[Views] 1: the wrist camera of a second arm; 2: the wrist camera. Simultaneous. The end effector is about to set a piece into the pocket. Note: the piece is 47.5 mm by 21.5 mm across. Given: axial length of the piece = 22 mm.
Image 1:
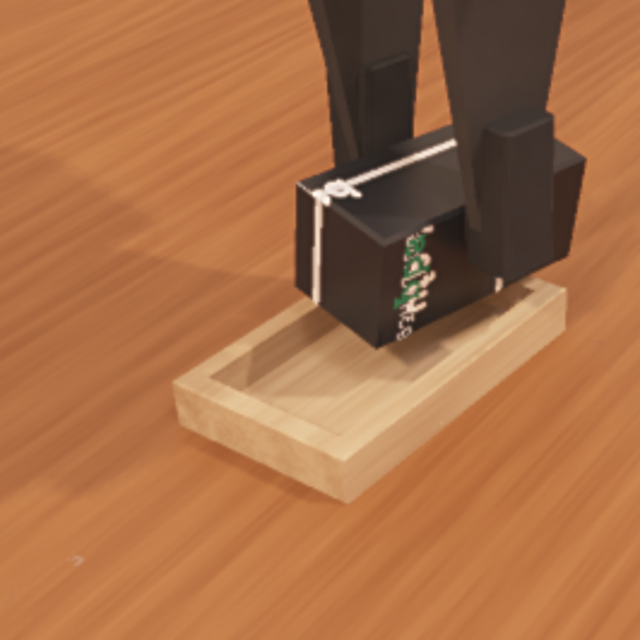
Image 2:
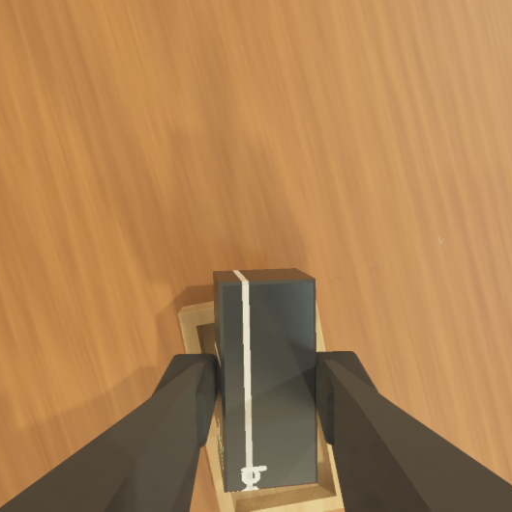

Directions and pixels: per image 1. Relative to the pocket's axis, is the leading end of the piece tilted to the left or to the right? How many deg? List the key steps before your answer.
Leading end at (436, 274)
20 mm back along its center line: (446, 178)
If it were straight, that would be at (432, 172)
The difference has a component of 13.7 px to the right
At about 5.87 px/mm, that's 13.7 / 5.87 = 2.3 mm
Its rear end leans asin(2.3 / 20) = 7° that way, so its leading end points to the left
Answer: Left, 7°
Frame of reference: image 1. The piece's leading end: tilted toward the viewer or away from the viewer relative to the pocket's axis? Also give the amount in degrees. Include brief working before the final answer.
Leading end at (436, 274)
20 mm back along its center line: (446, 178)
If it were straight, that would be at (432, 172)
The difference has a component of 5.3 px toward the viewer
At about 2.68 px/mm, that's 5.3 / 2.68 = 2.0 mm
Its rear end leans asin(2.0 / 20) = 6° that way, so its leading end points away from the viewer
Answer: Away, 6°
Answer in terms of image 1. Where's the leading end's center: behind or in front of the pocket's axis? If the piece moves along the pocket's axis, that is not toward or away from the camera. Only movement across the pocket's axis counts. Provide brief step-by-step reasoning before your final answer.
Image 1: leading end at (436, 274), pocket at (379, 331)
Image 2: leading end at (256, 358), pocket at (267, 412)
Let g be the gap along the axis, d the offset away from image 1's camera, and s the offset to the right in image 1
s ≈ 10.6 mm
In image 1 it looks 9.8 mm out along the axis: 0.84 g + 0.54 d - 0.01 s = 9.8
In image 2 it looks -13.6 mm out along the axis: 0.39 g - 0.6 d - 0.7 s = -13.6
Solving: g = 3.6 mm, d = 12.7 mm
Answer: Behind
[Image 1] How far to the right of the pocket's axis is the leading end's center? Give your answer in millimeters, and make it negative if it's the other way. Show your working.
Leading end at (436, 274), pocket at (379, 331)
Gap along the axis ≈ 3.7 mm
Pushed straight in, it lands at (437, 291)
Its miss has a component of 59.8 px to the right
Scale that way ≈ 5.63 px/mm
Offset = 59.8 / 5.63 = 10.6 mm
Answer: 10.6
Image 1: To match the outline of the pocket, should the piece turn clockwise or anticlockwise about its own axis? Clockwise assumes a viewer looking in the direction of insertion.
Anticlockwise
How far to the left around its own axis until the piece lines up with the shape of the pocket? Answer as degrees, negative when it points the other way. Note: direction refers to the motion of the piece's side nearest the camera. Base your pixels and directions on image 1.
-10
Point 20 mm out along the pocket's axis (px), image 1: (372, 229)
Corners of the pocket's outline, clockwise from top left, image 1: (207, 377), (411, 245), (535, 290), (340, 437)
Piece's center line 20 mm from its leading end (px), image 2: (268, 383)
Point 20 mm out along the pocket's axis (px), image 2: (268, 447)
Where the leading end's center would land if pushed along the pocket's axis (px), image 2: (256, 354)
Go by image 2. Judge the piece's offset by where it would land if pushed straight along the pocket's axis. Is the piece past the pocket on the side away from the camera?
No
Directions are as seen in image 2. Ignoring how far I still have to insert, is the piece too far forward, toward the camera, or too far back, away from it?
It's too far forward.
